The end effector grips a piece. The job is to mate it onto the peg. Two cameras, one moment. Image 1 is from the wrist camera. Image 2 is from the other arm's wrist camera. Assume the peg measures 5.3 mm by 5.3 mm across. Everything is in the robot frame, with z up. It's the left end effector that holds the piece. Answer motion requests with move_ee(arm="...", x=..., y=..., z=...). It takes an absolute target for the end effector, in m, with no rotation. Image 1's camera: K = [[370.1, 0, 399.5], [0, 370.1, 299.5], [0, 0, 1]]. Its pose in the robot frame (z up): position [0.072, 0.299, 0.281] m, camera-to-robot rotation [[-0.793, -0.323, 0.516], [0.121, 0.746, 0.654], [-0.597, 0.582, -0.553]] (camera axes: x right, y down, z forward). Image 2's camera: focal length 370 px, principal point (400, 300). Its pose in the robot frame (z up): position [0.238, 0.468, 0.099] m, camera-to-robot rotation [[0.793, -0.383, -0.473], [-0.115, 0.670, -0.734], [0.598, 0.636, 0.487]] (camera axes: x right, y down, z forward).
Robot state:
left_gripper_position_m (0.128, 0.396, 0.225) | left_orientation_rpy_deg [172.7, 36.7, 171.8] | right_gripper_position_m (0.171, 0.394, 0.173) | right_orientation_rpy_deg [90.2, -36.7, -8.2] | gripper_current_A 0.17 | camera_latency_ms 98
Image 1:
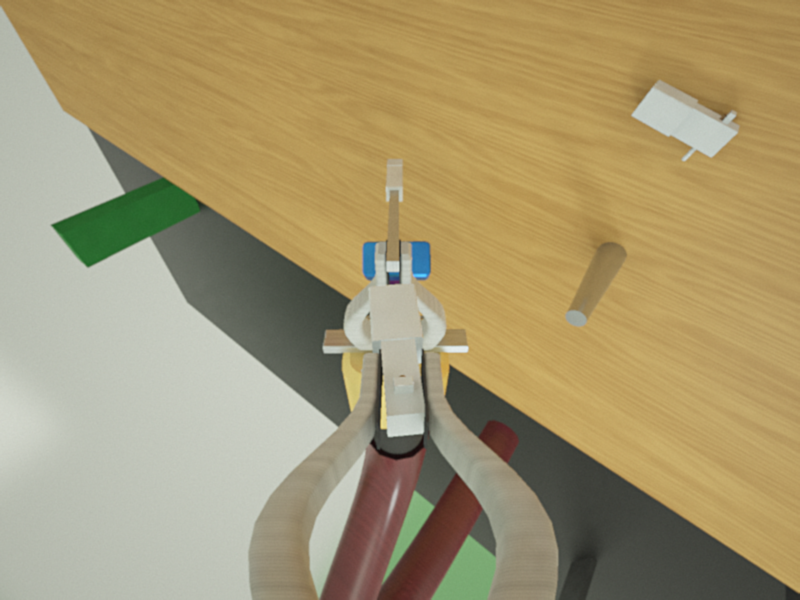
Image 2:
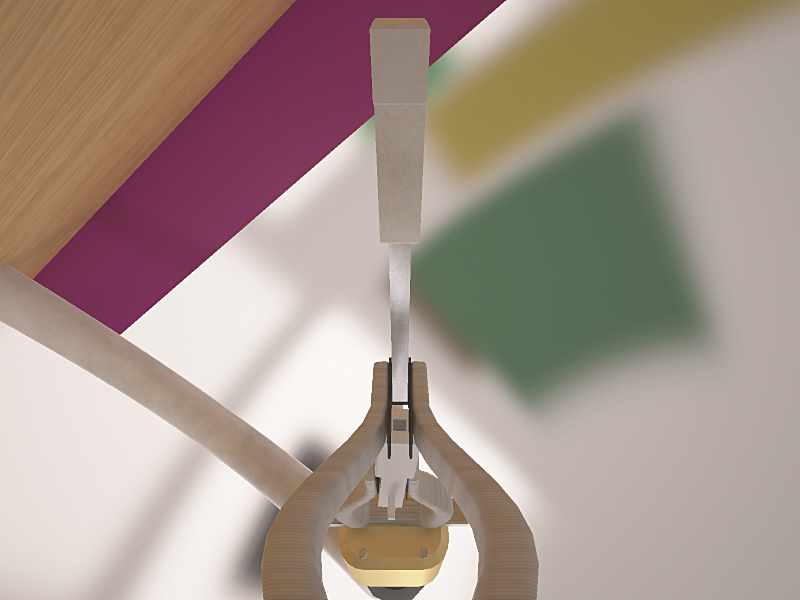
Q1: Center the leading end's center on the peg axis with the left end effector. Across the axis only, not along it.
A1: move_ee(arm="left", x=0.128, y=0.396, z=0.225)
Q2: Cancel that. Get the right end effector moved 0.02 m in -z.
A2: move_ee(arm="right", x=0.171, y=0.394, z=0.153)
